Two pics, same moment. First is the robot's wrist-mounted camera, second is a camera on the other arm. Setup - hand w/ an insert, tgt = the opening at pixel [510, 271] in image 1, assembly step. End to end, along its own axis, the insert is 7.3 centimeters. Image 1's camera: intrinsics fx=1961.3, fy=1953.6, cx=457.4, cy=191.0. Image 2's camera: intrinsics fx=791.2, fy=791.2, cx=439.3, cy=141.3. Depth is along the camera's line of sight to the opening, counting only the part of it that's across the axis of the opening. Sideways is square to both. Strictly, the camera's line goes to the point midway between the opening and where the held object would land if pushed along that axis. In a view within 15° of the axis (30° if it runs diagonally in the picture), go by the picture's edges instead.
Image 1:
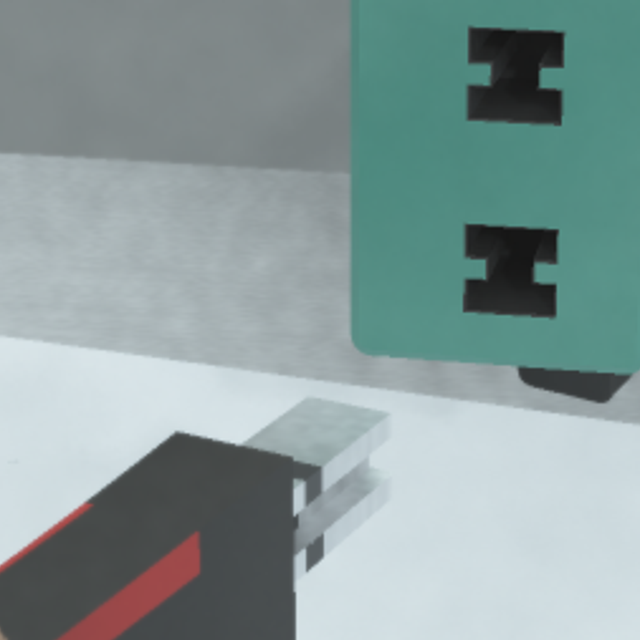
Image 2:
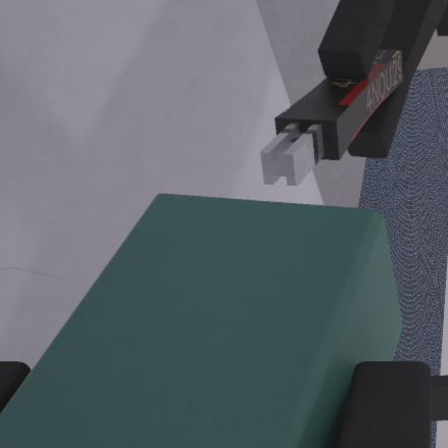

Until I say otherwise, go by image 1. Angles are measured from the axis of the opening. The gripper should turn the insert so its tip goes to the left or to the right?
So the tip goes to the left.
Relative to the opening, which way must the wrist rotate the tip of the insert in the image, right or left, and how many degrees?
Left, 15 degrees
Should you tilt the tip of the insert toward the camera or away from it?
away
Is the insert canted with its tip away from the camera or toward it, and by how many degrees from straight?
Tip toward the camera, 8°
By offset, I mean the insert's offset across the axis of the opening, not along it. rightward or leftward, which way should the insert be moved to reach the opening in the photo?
rightward
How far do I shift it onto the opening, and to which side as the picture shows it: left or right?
5.3 mm to the right
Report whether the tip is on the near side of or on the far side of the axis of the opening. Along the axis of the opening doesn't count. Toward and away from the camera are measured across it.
Far side
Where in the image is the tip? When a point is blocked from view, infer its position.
(352, 445)
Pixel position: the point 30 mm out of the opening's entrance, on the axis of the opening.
(454, 400)
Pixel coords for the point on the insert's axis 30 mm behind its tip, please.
(114, 632)
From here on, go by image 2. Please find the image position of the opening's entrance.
(230, 250)
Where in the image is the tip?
(278, 169)
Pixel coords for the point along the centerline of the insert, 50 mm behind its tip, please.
(353, 90)
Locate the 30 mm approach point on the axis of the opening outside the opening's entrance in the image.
(295, 134)
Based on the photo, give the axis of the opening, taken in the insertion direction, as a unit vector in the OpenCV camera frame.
[-0.20, 0.61, -0.77]
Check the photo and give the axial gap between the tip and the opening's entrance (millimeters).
28.8 mm
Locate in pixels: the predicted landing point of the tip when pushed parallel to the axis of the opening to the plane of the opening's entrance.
(215, 281)
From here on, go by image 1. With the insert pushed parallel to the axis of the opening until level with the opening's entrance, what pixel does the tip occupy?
(421, 316)
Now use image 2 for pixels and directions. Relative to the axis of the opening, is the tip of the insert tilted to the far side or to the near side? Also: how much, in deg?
Near side, 15 deg
